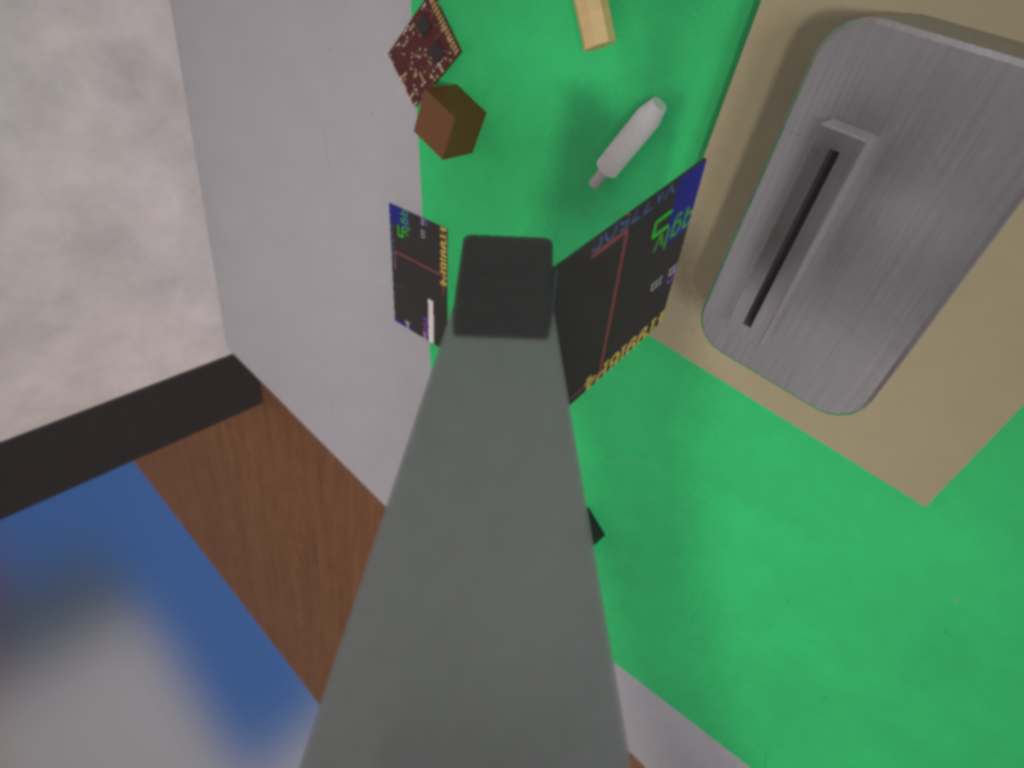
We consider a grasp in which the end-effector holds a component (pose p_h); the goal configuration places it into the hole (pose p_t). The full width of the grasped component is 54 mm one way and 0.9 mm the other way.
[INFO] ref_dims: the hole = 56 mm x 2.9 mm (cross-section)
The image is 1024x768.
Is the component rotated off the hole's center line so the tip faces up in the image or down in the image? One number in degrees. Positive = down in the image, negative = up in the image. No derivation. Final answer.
-8

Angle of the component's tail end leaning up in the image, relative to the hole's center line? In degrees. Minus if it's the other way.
-8

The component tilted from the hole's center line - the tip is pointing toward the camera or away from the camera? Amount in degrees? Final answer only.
9° toward

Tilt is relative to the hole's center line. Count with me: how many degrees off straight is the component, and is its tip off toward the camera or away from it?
9 degrees, toward the camera.

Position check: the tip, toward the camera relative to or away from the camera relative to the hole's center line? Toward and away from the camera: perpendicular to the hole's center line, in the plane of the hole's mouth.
Away

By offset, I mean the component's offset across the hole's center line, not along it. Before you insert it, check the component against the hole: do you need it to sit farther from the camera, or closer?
Closer
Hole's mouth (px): [786, 246]
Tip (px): [680, 249]
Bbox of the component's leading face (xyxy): [659, 162, 706, 319]
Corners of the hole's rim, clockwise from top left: [829, 148], [840, 152], [750, 327], [742, 323]
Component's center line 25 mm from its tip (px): [626, 294]

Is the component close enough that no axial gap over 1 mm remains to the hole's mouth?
No
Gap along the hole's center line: 29.4 mm
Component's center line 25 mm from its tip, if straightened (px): [628, 276]
